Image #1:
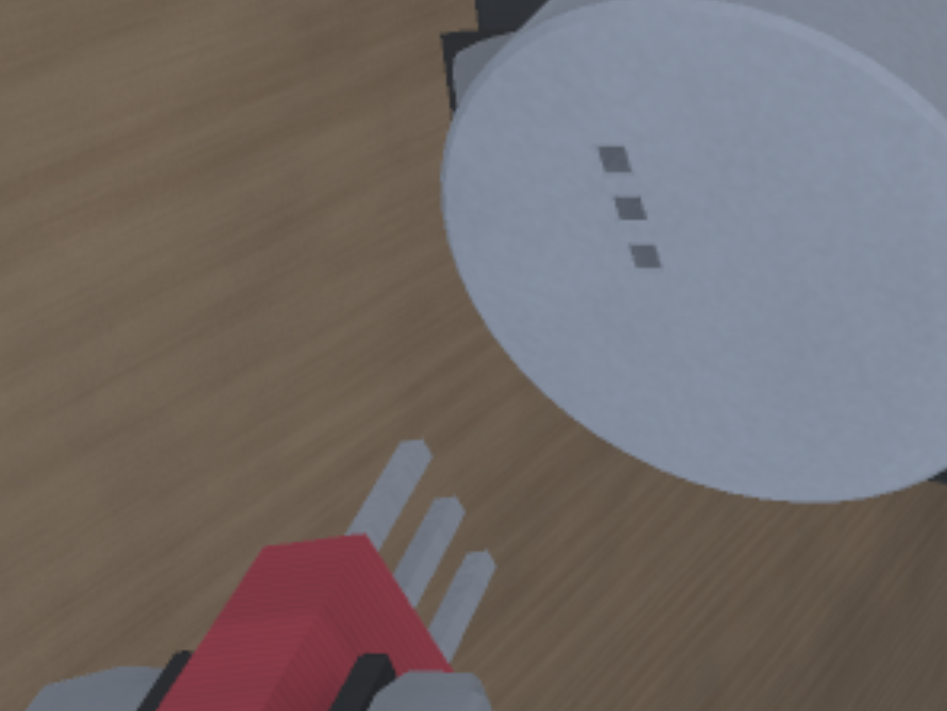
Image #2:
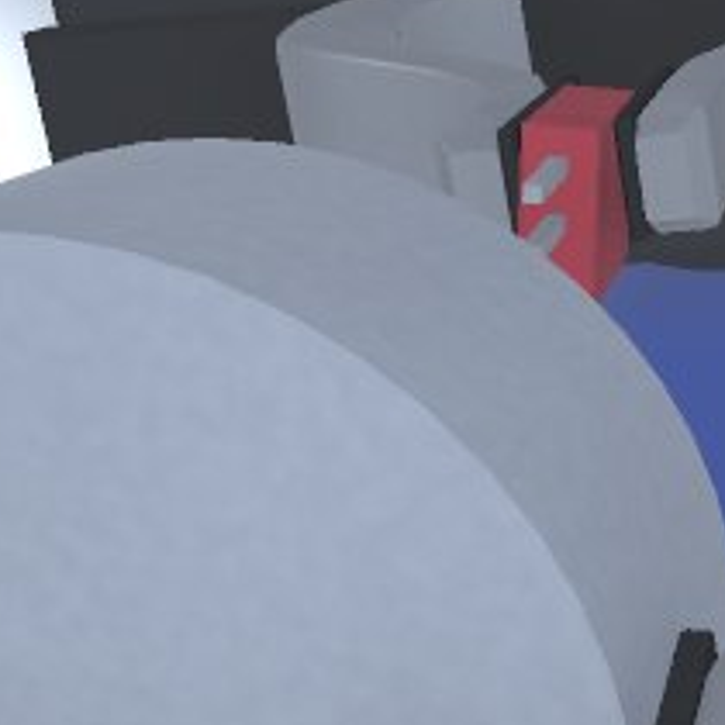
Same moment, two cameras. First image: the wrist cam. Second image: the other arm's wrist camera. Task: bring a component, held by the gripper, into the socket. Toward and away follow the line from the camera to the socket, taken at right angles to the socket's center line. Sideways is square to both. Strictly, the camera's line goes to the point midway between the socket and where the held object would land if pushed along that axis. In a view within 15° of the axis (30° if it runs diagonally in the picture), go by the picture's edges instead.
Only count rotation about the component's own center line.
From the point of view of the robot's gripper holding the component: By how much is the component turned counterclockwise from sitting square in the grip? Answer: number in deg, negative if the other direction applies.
11

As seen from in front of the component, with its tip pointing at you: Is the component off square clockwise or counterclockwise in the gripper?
clockwise

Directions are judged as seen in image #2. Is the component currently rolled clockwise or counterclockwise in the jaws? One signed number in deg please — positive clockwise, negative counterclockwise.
11

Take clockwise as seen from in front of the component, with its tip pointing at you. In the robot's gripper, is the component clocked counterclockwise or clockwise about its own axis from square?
clockwise
